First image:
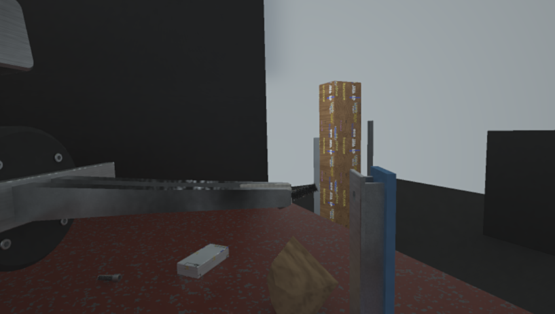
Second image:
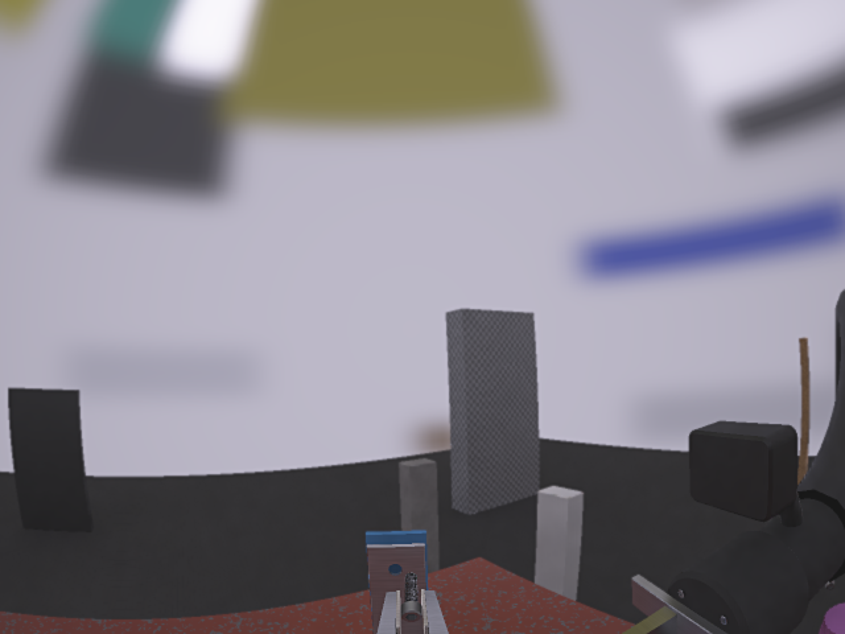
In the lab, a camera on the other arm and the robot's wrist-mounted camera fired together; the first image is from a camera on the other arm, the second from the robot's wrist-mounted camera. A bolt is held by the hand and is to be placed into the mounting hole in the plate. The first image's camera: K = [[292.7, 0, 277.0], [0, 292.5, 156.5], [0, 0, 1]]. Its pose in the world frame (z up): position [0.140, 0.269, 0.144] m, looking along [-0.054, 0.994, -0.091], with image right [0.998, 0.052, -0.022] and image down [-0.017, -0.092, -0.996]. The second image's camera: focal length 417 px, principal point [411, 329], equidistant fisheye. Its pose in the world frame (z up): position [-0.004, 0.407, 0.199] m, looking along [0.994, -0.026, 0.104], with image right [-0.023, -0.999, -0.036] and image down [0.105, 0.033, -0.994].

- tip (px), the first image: [316, 186]
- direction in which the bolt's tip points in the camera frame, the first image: [0.92, -0.37, -0.11]
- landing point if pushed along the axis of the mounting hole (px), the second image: [410, 556]
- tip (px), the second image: [411, 576]

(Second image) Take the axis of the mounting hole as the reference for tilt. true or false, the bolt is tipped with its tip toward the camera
true

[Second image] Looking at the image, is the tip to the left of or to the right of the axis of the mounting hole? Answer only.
right

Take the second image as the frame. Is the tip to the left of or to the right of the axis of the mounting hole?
right
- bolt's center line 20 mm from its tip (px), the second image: [411, 615]
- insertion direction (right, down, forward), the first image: [1.00, -0.02, -0.05]
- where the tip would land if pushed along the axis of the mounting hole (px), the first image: [357, 186]
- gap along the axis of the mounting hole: 19.0 mm
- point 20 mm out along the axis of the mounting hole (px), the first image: [313, 196]
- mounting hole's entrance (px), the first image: [354, 196]
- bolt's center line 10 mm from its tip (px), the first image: [297, 194]

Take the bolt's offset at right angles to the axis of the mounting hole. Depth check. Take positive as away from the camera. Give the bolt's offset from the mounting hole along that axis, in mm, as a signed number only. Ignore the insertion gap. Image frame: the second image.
-6.6
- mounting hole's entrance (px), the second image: [395, 569]
